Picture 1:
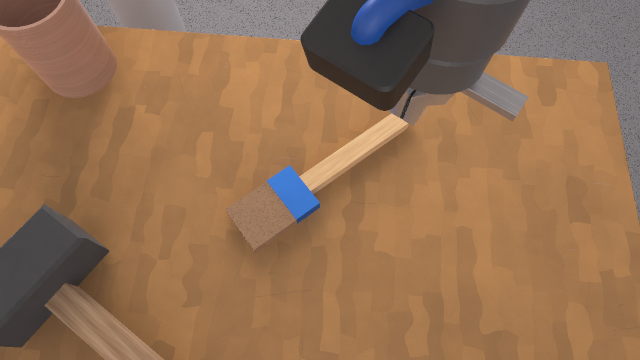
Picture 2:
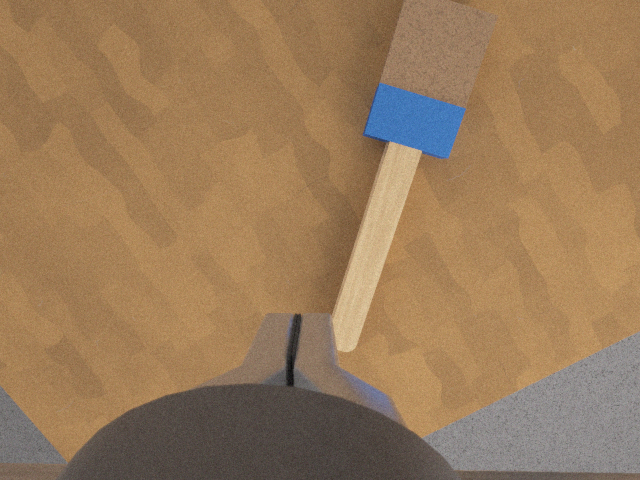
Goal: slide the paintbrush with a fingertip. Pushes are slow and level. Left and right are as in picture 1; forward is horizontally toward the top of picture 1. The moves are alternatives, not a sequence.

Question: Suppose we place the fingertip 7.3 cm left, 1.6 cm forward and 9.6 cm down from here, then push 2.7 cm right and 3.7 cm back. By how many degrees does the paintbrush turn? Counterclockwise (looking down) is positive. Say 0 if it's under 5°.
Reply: -27

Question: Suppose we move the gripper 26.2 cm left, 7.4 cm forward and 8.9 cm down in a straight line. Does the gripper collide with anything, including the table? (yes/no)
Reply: yes

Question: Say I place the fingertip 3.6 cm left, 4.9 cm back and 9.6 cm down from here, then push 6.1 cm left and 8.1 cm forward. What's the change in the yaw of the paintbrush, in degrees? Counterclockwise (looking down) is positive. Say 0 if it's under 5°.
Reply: 38

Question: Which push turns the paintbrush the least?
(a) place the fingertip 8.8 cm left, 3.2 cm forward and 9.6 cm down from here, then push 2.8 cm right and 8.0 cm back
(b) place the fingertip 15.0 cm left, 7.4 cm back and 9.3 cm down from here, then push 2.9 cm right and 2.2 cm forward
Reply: (b)

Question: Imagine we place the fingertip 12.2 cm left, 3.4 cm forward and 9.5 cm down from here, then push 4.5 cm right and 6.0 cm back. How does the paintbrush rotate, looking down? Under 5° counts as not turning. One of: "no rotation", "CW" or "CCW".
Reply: CCW
